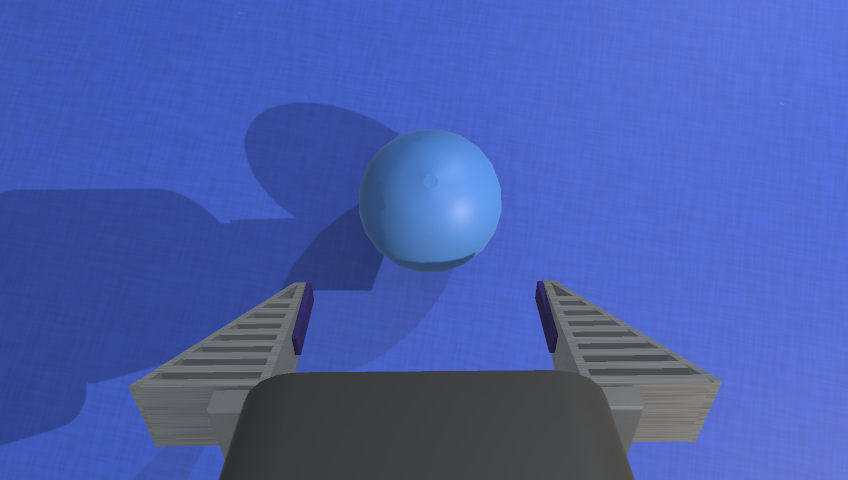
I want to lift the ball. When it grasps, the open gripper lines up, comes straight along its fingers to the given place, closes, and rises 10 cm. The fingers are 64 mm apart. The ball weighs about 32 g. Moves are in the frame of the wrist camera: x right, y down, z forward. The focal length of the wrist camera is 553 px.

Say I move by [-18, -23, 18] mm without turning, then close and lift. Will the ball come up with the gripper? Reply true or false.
false
